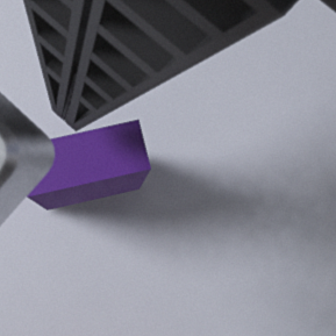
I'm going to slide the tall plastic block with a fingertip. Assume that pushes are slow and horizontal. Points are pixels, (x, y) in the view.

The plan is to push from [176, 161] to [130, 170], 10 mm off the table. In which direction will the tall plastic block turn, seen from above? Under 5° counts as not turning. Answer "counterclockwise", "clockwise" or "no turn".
no turn
